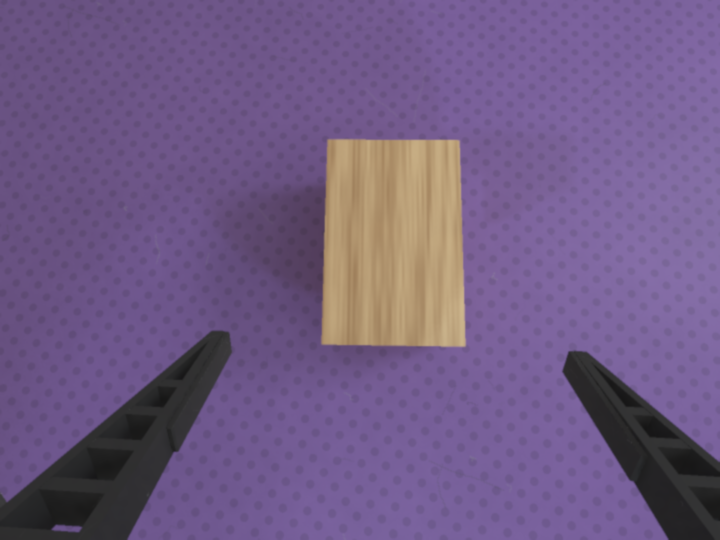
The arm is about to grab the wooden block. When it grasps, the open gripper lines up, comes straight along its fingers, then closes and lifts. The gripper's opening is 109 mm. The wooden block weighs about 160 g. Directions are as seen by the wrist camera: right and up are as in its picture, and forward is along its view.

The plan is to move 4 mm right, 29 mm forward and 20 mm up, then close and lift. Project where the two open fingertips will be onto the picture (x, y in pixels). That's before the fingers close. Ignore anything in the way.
(262, 279) and (537, 294)

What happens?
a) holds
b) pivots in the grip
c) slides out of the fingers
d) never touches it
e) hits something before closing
d

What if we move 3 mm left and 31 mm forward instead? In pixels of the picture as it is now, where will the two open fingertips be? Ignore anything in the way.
(248, 328) and (519, 343)

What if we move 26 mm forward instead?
(252, 330) and (530, 345)

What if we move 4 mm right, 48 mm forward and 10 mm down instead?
(274, 345) and (518, 359)

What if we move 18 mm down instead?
(231, 396) and (564, 416)

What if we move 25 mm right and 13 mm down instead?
(305, 381) and (640, 401)

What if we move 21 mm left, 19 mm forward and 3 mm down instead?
(190, 340) and (480, 357)

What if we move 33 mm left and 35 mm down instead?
(131, 448) and (462, 470)

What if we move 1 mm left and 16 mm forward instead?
(242, 334) and (539, 350)
